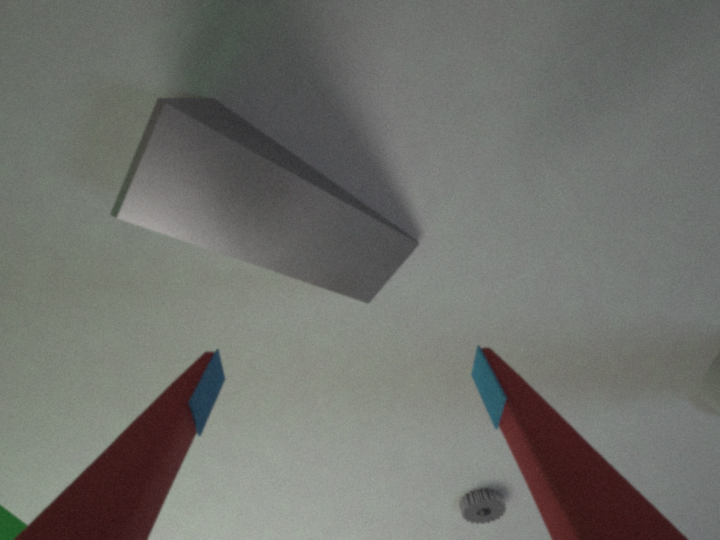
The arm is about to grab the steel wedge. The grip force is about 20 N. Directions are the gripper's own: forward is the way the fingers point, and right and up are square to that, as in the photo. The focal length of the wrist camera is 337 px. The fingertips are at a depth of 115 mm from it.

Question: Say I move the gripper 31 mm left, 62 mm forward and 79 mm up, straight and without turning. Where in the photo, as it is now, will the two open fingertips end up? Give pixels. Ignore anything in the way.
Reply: [160, 100] and [379, 102]

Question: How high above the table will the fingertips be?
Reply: -5 mm

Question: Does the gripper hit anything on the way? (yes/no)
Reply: yes

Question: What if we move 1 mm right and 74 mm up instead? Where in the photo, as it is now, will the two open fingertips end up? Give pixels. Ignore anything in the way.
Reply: [173, 127] and [527, 130]
